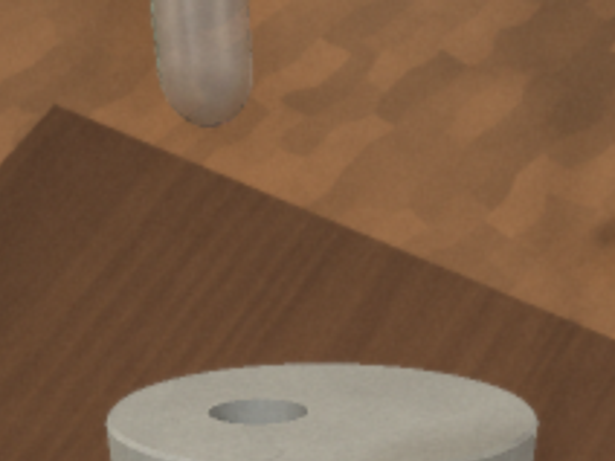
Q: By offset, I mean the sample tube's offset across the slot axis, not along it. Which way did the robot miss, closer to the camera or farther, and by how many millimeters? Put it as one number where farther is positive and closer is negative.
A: +2.4 mm
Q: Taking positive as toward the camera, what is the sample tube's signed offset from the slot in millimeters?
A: -2.4 mm
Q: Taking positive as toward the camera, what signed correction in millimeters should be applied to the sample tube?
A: +2.4 mm
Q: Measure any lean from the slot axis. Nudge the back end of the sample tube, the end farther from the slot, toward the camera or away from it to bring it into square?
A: Toward the camera
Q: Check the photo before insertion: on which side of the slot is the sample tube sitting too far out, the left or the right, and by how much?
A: The left, 3.2 mm
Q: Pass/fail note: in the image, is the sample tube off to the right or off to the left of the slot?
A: Off to the left
